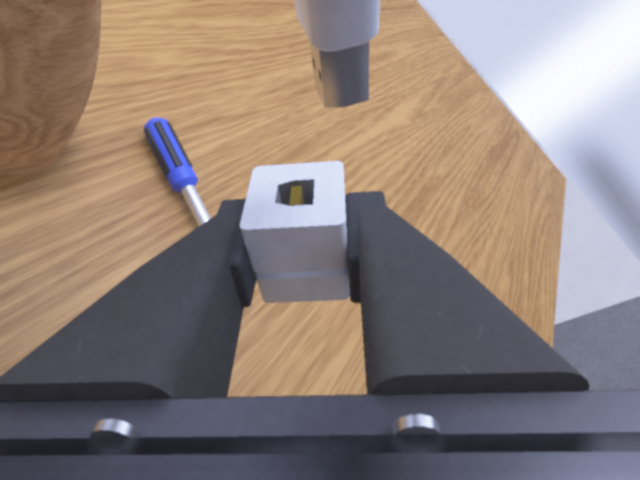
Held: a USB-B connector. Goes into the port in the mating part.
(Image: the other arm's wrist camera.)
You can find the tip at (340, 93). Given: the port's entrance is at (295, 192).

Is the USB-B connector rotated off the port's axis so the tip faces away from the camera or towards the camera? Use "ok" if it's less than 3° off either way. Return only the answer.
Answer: Away
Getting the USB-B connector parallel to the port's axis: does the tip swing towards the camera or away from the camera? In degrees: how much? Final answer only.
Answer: Towards, 13°
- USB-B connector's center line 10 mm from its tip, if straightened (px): (337, 31)
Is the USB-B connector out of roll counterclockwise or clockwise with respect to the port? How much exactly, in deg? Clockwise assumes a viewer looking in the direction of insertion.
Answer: Counterclockwise, 17°
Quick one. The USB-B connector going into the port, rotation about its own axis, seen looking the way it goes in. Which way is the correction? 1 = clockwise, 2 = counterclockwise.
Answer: 1
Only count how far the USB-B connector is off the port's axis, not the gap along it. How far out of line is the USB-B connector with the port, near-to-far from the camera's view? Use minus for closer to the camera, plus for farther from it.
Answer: -1.3 mm
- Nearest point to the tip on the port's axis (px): (279, 97)
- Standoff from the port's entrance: 21.1 mm
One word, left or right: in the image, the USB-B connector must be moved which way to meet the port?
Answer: left
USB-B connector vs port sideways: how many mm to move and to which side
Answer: 10.6 mm, left
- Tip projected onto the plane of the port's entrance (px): (345, 190)
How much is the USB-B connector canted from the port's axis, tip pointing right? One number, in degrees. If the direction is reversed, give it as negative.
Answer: 1
